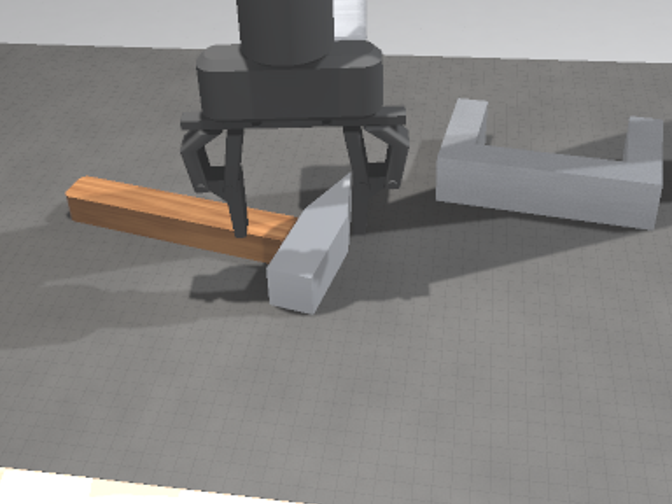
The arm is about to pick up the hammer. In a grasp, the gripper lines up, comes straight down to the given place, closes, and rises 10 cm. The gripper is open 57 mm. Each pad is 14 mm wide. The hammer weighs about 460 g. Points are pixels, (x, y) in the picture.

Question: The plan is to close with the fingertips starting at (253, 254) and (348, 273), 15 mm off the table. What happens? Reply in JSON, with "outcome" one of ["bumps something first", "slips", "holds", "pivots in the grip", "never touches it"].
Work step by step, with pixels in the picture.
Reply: Way in: clear.
The fingers overlap it by 10 mm from their tips.
Width at the pads: 25 mm
Once gripped, the pads press on it head-on.
Weight: about 460 g
Center of mass: (303, 244), 22 mm horizontally from the middle of where it's gripped
The pads can hold that.
Answer: {"outcome": "holds"}
